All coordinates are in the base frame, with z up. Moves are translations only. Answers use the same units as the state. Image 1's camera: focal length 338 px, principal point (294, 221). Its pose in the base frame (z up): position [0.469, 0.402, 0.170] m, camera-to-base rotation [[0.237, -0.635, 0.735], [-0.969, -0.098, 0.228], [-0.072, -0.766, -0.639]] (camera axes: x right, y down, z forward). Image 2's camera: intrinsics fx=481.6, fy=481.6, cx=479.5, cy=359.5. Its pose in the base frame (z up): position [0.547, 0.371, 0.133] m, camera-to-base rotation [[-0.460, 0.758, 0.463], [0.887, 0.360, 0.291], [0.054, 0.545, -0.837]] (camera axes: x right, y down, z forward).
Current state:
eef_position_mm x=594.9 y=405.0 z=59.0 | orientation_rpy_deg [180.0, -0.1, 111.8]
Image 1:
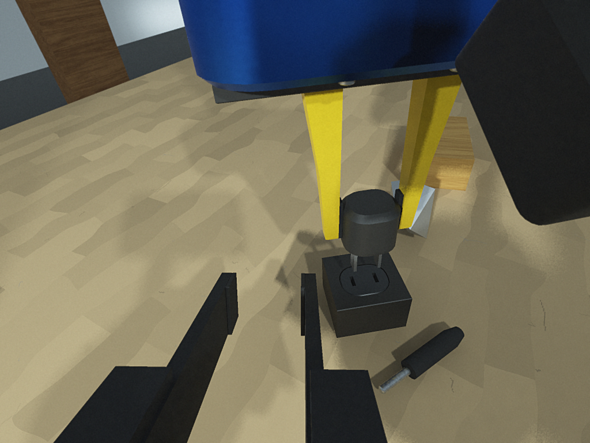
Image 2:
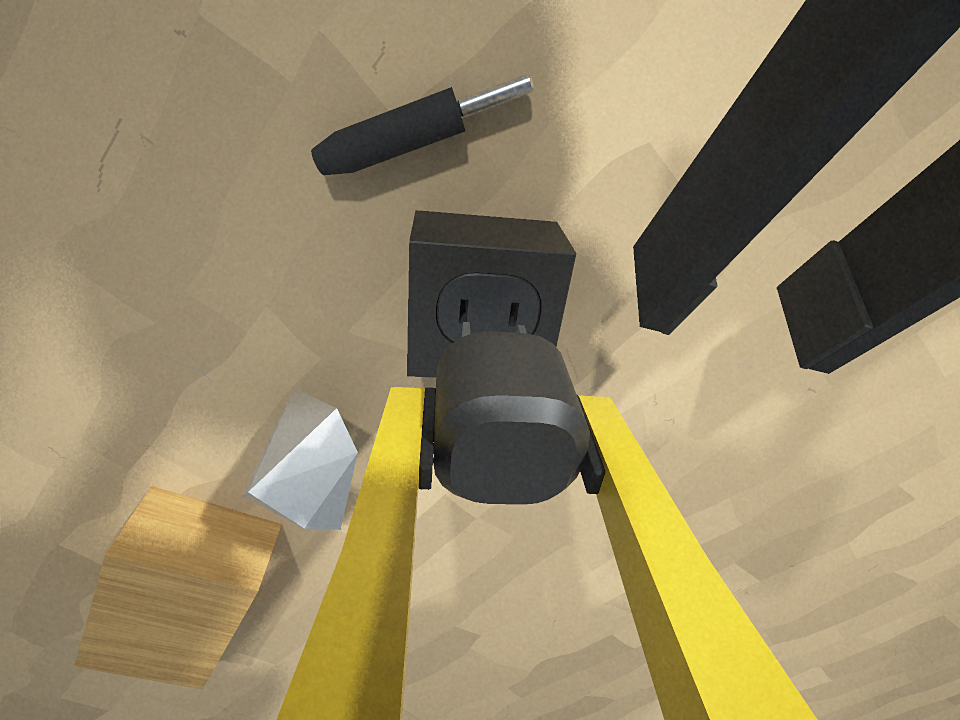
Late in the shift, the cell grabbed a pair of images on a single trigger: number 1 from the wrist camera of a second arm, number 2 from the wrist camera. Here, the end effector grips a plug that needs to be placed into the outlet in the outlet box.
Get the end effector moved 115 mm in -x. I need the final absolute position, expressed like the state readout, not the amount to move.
x=479.9 y=405.0 z=59.0
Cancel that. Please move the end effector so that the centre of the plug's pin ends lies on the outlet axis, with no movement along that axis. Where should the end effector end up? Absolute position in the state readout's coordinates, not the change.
x=595.0 y=405.0 z=59.0
